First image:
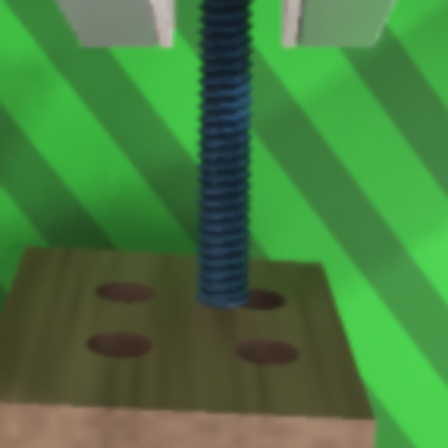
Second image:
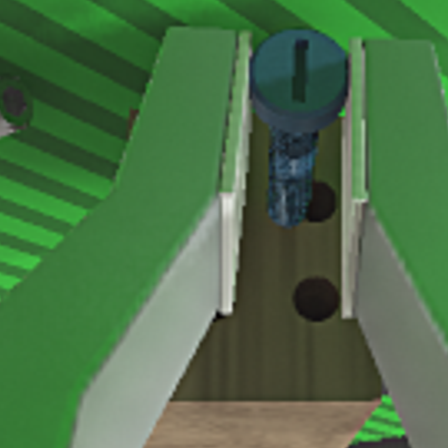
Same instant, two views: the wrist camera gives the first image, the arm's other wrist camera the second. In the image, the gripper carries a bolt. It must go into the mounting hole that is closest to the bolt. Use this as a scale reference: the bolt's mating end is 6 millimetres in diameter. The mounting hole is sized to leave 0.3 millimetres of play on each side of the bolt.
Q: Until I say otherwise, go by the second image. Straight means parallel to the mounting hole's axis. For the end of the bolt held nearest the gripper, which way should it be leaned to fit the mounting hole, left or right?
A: right
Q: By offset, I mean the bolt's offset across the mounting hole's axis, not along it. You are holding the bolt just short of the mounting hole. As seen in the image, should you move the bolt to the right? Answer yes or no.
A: Yes
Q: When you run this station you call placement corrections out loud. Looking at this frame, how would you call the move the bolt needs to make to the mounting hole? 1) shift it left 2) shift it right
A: 2
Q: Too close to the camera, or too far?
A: Too close.
